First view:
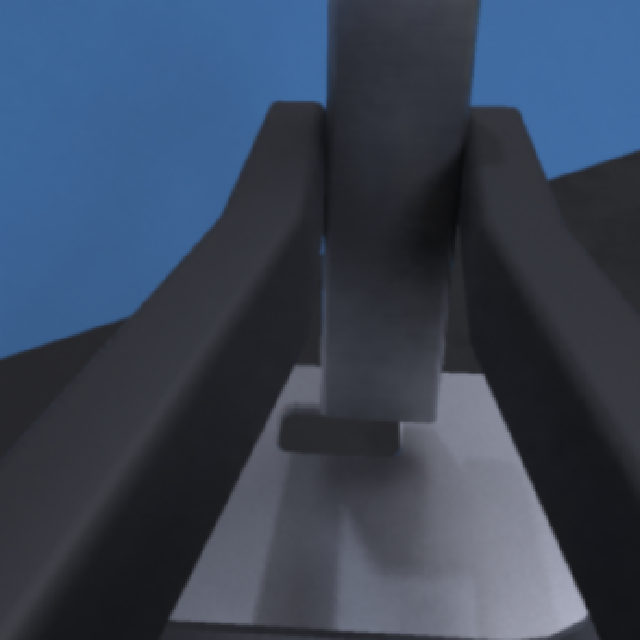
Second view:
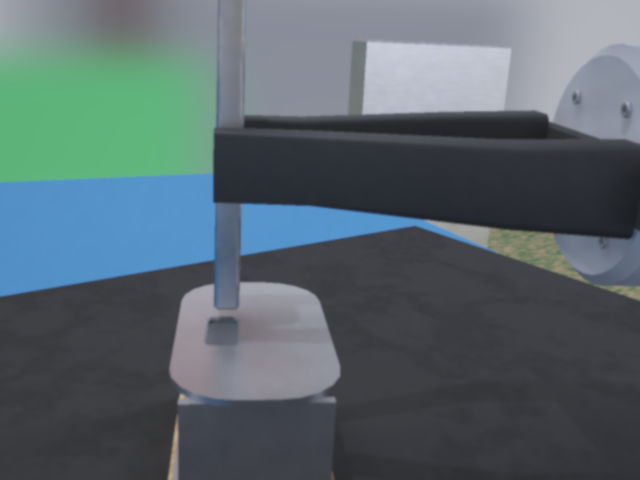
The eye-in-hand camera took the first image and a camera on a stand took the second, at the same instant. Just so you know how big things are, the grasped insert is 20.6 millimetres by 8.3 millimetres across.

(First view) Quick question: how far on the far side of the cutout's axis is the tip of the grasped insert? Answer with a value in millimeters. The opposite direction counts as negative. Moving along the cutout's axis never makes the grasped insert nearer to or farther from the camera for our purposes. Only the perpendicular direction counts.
-1.5
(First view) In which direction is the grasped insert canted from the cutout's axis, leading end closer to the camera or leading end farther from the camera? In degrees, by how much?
0 degrees
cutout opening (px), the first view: (339, 429)
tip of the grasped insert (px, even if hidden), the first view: (378, 405)
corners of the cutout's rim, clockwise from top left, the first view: (283, 404), (399, 410), (399, 455), (276, 448)
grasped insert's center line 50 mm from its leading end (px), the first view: (393, 171)
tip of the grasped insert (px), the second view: (226, 300)
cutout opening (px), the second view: (222, 330)
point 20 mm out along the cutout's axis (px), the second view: (223, 272)
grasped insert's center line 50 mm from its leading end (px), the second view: (229, 151)
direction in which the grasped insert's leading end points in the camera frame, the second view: [-0.05, 0.96, 0.26]
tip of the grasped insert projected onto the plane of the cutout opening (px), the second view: (226, 322)
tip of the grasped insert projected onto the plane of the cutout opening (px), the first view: (377, 436)
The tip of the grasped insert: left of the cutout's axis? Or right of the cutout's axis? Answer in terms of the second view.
right
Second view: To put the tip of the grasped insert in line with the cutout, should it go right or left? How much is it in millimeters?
left, 1.3 mm
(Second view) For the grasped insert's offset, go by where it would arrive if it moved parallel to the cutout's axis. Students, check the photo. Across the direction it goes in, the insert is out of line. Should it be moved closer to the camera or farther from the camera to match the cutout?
Closer
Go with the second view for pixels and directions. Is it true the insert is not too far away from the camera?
No
